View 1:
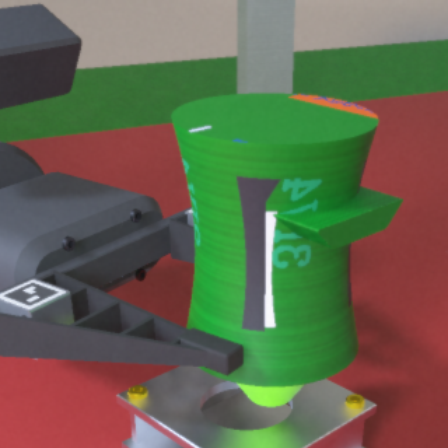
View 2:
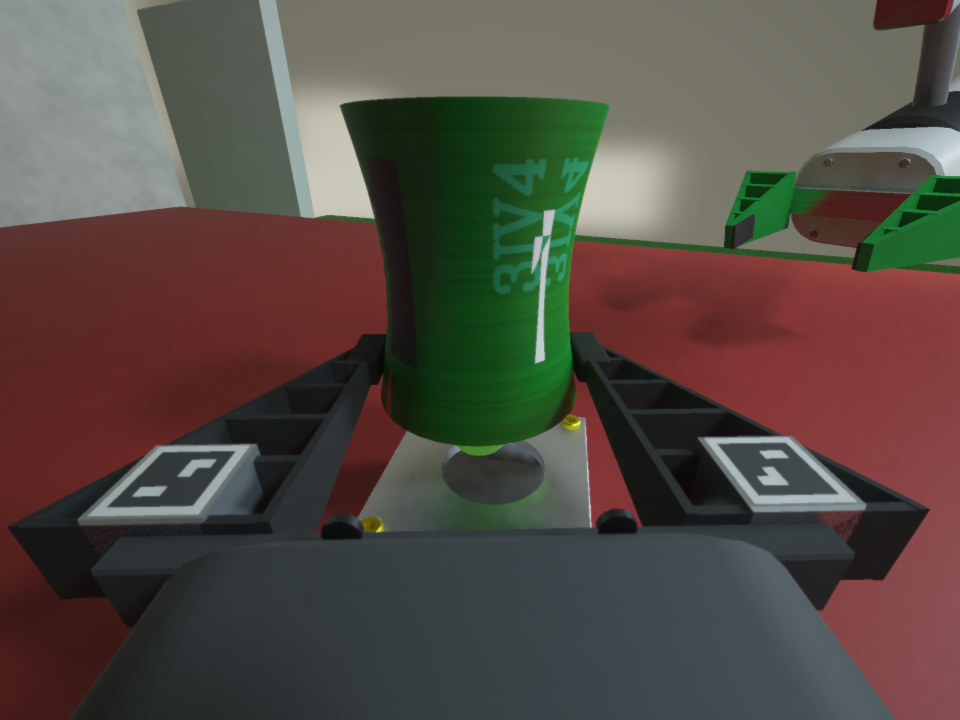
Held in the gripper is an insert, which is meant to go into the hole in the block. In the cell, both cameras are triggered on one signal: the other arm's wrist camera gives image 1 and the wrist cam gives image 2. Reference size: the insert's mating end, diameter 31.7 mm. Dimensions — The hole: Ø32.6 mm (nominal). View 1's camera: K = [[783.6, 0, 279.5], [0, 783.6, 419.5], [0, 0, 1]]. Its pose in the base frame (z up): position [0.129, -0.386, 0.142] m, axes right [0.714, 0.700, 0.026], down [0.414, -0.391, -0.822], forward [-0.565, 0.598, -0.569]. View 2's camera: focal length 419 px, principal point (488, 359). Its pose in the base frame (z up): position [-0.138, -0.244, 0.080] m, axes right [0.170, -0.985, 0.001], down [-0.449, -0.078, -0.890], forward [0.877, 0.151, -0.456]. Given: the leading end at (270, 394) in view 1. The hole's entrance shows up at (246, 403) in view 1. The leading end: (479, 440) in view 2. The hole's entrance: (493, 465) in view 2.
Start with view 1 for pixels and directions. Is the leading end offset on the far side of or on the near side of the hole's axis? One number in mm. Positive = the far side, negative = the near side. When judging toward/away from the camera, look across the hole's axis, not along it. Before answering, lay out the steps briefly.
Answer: View 1: leading end at (270, 394), hole at (246, 403)
View 2: leading end at (479, 440), hole at (493, 465)
Let g be the gap along the axis, d the offset away from view 1's camera, and s the offset to the right in view 1
s ≈ 8.4 mm
In view 1 it looks 3.1 mm out along the axis: 0.83 g + 0.55 d - 0.01 s = 3.1
In view 2 it looks 7.9 mm out along the axis: 0.75 g - 0.39 d + 0.53 s = 7.9
Solving: g = 4.3 mm, d = -0.6 mm
Answer: -0.6
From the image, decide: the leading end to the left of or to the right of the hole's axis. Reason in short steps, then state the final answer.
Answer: Leading end at (270, 394), hole at (246, 403)
Gap along the axis ≈ 4.2 mm
Pushed straight in, it lands at (270, 404)
Its miss has a component of 23.9 px right
Scale that way ≈ 2.86 px/mm
Offset = 23.9 / 2.86 = 8.4 mm
Answer: right
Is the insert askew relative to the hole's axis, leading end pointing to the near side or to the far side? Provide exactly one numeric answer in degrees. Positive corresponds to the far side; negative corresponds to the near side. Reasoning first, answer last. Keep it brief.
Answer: If it were straight, the insert would be seen about 57° from end-on
It's seen about 57° from end-on
Its rear end leans 57 - 57 = 0°
Answer: 0
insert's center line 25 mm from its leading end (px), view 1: (271, 330)
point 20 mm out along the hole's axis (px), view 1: (246, 353)
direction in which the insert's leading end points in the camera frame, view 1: [-0.02, 0.83, 0.56]
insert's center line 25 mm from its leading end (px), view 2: (478, 373)
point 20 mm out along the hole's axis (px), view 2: (493, 412)
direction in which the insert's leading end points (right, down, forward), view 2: [0.00, 0.89, 0.46]
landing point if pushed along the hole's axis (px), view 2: (479, 450)
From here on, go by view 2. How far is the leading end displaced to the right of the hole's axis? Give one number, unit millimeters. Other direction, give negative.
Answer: -4.3
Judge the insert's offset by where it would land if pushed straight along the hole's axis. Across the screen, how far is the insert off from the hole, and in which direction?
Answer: 4.3 mm to the left
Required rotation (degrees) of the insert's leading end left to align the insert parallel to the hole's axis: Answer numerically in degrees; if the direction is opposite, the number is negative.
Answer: 0
